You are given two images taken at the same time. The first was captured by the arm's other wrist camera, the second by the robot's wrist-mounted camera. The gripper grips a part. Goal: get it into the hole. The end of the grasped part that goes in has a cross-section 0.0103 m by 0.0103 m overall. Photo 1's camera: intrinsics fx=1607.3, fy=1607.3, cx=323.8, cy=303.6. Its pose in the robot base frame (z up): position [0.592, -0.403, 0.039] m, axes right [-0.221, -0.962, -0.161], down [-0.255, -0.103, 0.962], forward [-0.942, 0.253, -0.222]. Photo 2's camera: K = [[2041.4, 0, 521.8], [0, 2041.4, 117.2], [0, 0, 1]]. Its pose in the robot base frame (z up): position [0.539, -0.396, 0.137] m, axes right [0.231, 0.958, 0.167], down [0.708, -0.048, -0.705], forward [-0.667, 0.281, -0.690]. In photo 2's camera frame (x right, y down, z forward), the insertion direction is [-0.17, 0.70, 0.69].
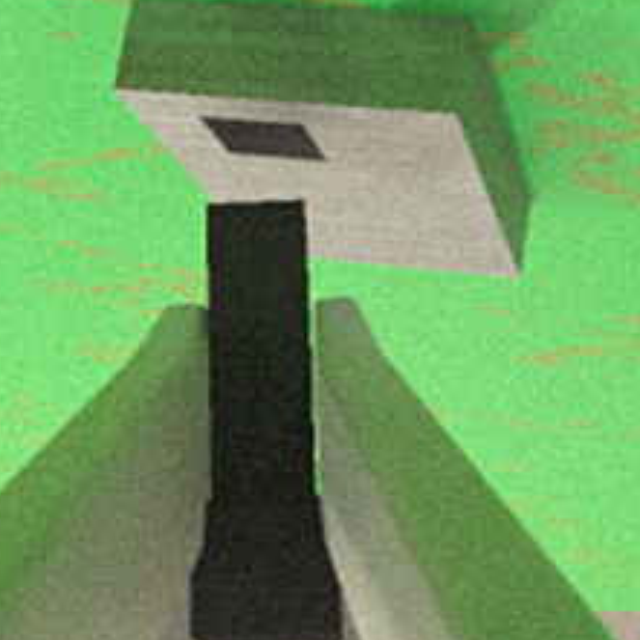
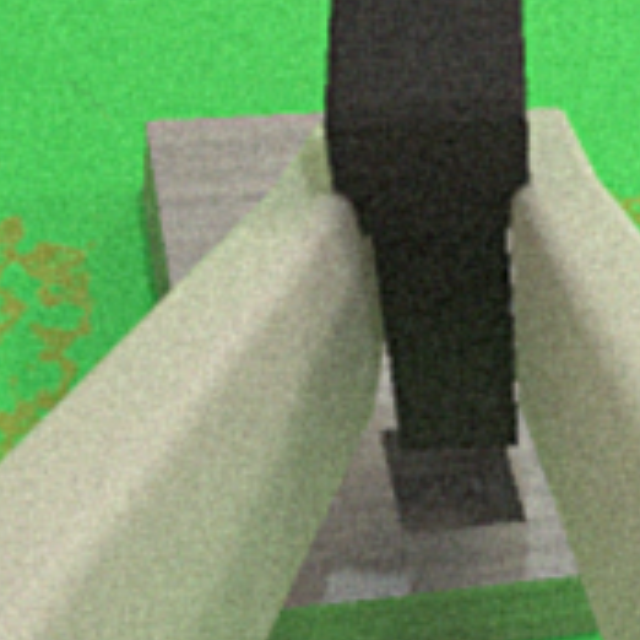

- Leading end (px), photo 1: [257, 216]
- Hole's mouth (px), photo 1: [264, 139]
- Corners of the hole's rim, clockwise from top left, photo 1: [198, 115], [303, 124], [327, 161], [228, 153]
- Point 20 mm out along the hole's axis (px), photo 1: [231, 320]
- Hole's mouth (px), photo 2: [452, 475]
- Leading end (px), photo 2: [459, 401]
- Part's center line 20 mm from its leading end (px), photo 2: [445, 259]
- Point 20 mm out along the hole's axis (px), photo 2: [486, 335]
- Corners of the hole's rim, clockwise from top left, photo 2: [379, 429], [498, 418], [527, 521], [403, 534]
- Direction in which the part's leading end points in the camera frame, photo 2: [0.03, 0.68, 0.73]
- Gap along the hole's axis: 7.8 mm
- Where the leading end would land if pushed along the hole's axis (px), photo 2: [446, 453]
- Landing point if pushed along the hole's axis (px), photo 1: [270, 147]
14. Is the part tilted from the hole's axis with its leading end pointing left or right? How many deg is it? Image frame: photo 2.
11° right
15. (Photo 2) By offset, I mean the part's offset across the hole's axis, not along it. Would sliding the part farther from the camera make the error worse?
Yes
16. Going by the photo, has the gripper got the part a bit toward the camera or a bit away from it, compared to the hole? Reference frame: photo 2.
A bit away from the camera, 2.2 mm.
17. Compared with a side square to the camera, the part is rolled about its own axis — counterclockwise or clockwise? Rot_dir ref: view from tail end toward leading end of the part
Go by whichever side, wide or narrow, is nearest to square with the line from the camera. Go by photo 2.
Clockwise
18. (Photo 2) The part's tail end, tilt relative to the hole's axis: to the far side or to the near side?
Near side
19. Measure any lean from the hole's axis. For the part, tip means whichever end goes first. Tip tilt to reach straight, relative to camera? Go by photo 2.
5° toward the camera.
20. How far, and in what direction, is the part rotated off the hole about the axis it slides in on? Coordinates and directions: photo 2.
12 degrees clockwise
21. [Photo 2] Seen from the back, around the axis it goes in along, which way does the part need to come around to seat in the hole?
Counterclockwise
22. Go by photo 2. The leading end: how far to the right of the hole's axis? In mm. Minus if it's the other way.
-0.9
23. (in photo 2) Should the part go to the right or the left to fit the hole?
It should go to the right.
